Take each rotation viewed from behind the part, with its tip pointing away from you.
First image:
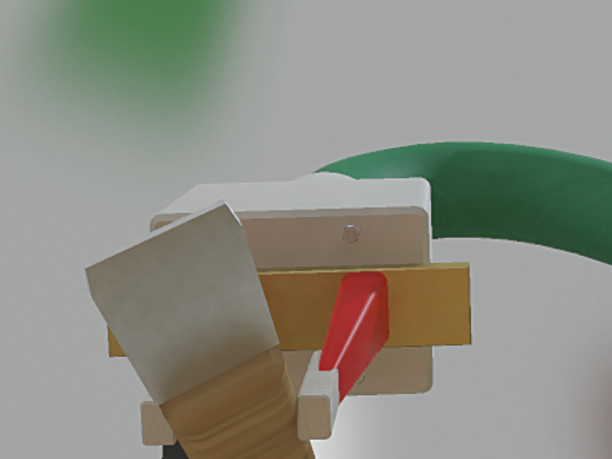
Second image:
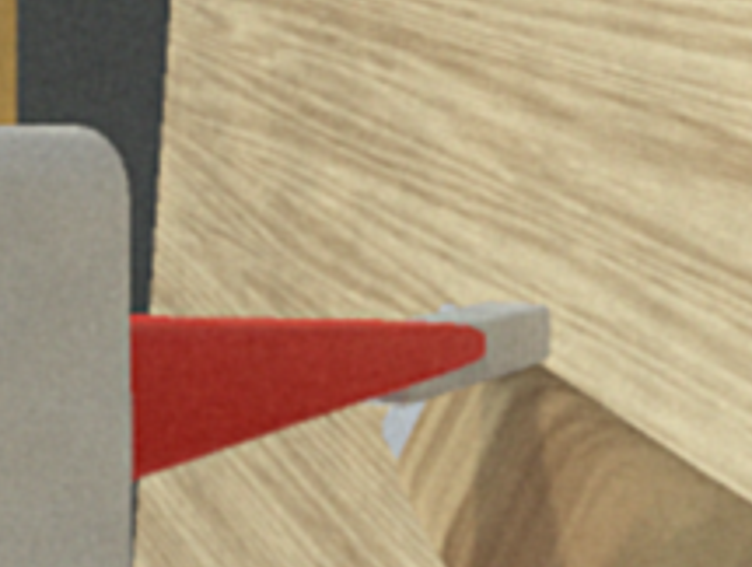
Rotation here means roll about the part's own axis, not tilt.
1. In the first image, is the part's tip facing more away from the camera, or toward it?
Toward

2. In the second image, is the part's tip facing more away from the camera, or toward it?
Away

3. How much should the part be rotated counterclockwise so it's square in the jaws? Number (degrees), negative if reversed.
28

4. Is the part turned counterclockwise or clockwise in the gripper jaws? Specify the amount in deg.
Clockwise, 28°
